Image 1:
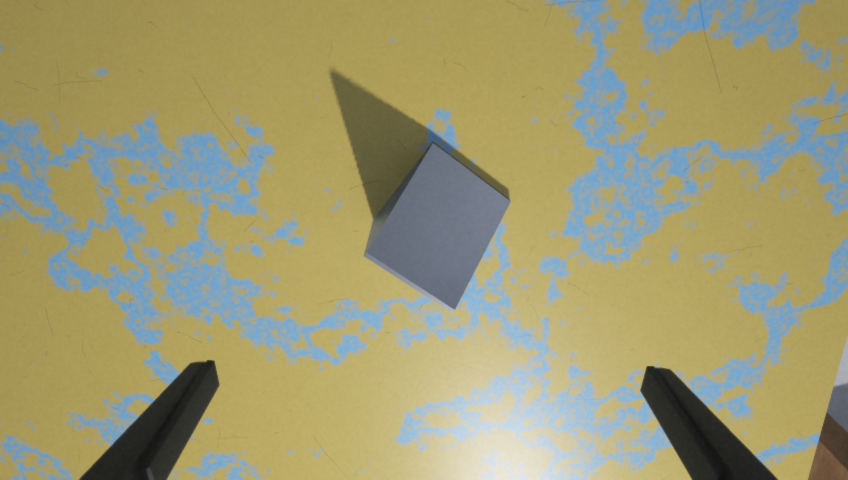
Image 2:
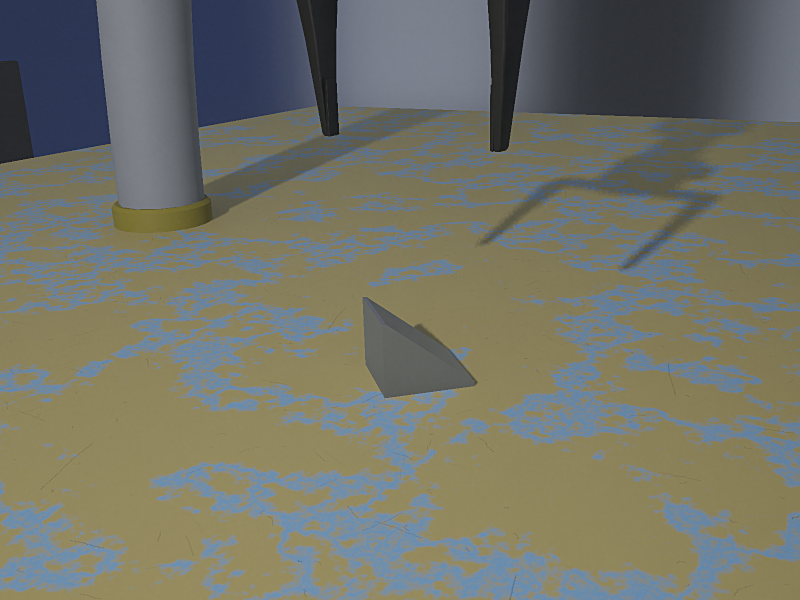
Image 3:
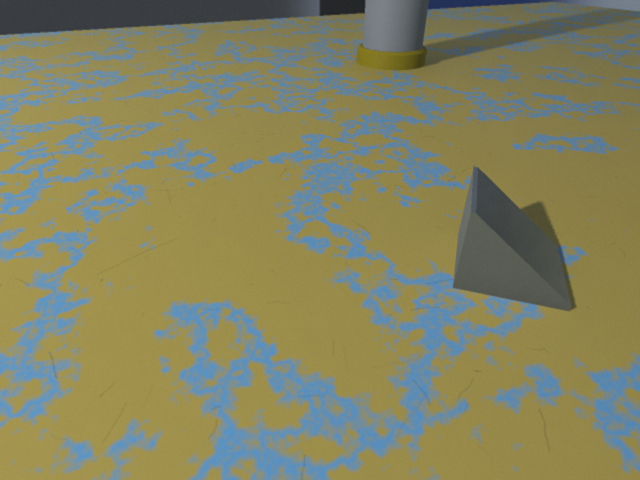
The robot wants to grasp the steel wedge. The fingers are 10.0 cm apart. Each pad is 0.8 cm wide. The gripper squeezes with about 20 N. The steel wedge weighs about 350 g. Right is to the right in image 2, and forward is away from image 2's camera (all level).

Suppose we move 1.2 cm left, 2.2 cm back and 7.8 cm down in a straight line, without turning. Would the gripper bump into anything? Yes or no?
No
